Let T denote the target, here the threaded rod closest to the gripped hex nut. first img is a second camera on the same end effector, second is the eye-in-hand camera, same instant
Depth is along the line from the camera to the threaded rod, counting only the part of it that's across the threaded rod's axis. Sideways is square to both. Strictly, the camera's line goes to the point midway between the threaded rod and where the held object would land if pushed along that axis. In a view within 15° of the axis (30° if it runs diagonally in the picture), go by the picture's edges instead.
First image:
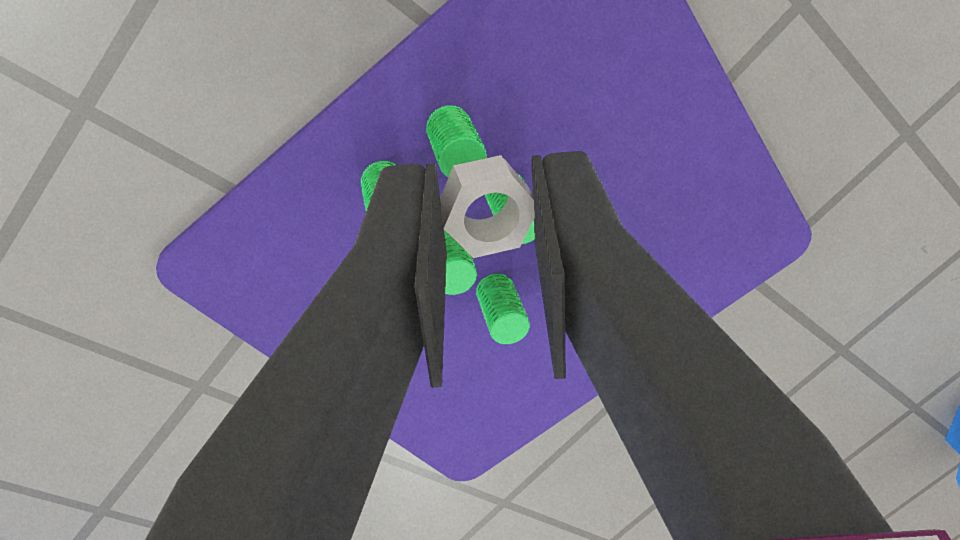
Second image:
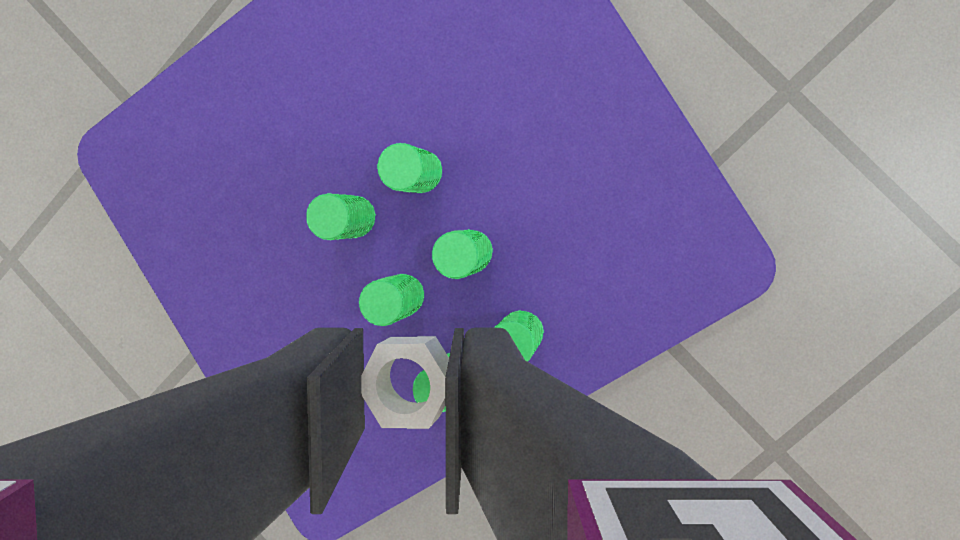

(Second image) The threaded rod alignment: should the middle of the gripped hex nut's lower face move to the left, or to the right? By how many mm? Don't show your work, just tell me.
right, 1.9 mm
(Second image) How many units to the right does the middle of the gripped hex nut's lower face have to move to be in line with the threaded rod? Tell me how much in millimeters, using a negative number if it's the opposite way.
1.9
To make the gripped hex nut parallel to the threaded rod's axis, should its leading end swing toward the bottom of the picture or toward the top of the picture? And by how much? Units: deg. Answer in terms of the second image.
0.0°
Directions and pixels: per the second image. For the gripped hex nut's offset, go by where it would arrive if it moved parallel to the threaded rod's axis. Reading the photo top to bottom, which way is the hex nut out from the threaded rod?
Toward the top
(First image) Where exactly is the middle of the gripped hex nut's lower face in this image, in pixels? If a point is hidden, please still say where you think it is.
(482,195)
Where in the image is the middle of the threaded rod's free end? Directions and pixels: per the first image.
(463,160)
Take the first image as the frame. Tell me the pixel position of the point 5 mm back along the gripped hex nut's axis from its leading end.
(487,208)
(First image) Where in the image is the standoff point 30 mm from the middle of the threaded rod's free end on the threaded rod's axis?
(498,239)
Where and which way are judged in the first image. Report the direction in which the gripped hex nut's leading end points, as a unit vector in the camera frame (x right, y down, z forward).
[-0.21, -0.56, 0.80]
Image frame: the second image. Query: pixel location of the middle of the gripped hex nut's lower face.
(415,376)
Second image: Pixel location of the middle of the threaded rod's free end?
(434,390)
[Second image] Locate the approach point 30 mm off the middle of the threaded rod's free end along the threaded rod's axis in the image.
(388,433)
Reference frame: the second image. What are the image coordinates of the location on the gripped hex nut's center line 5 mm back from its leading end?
(408,382)
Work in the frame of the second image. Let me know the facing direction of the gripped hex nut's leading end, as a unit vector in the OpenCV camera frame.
[0.19, -0.07, 0.98]
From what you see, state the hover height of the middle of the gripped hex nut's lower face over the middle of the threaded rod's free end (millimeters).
7.3 mm
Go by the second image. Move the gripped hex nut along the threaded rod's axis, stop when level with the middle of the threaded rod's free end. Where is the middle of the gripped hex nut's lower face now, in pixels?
(425,368)
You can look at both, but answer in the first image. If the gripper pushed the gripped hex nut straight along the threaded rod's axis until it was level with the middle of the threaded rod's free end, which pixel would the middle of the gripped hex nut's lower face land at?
(474,178)
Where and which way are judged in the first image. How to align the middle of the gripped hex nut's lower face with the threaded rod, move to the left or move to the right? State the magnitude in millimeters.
left, 0.5 mm
